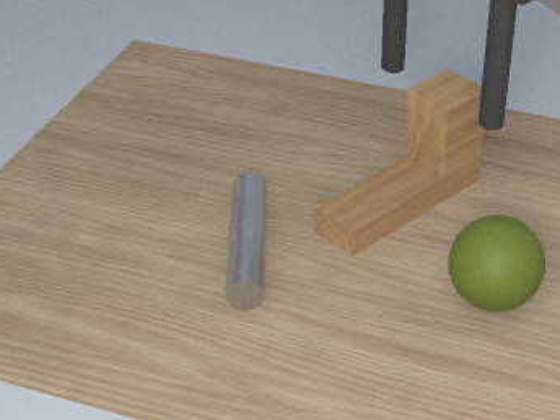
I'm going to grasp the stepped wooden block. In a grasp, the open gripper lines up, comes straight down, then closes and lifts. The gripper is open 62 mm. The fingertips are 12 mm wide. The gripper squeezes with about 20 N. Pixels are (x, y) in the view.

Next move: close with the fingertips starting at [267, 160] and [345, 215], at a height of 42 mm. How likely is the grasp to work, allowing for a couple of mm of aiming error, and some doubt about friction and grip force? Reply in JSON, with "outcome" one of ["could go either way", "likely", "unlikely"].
{"outcome": "unlikely"}
